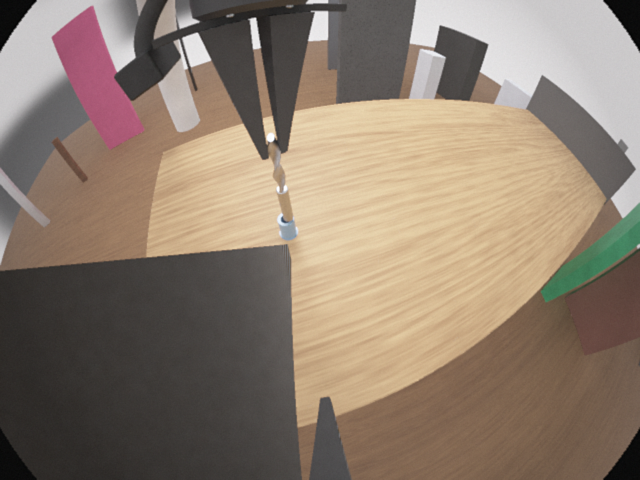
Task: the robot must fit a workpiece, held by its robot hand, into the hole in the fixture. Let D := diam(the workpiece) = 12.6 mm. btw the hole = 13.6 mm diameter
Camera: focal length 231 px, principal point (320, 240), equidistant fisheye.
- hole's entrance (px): (285, 218)
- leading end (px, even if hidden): (288, 217)
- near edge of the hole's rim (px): (286, 223)
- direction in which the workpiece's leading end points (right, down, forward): [0.02, 0.49, 0.87]
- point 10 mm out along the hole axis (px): (284, 214)
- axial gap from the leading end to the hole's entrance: 4.3 mm
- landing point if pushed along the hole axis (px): (289, 219)
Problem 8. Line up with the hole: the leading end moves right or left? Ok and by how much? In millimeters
left, 3.7 mm
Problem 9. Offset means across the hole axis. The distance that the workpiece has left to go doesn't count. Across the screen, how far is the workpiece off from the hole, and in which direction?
3.7 mm to the right
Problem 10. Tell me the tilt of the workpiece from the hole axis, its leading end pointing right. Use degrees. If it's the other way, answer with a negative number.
1
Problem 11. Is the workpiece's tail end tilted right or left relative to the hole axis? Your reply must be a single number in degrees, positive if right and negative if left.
-1
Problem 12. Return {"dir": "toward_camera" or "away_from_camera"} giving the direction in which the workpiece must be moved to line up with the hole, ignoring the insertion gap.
{"dir": "away_from_camera"}
